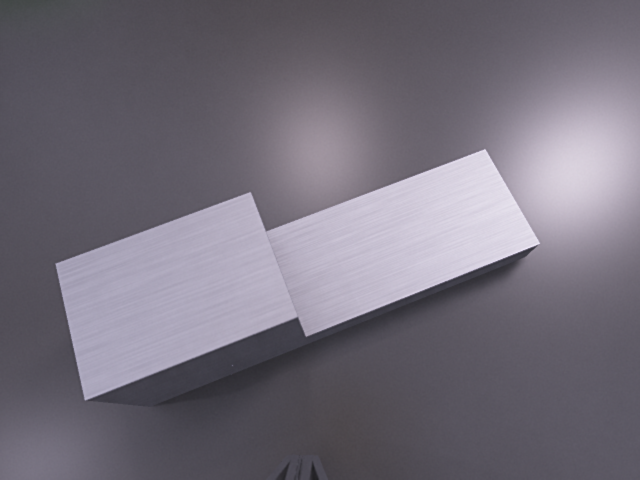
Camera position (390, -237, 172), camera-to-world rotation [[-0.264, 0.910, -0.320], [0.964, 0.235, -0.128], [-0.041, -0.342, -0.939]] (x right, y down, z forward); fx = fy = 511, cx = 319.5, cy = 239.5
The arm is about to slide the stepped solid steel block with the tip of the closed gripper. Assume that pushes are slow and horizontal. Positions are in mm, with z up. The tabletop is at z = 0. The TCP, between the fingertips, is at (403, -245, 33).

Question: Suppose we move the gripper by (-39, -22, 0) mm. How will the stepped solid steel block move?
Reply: It slides along with almost no turn.

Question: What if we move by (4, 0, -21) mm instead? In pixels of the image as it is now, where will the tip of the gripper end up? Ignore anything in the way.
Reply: (304, 476)

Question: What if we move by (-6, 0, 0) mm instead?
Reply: (309, 442)

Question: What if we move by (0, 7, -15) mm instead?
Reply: (332, 472)

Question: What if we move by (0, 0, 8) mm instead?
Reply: (300, 471)
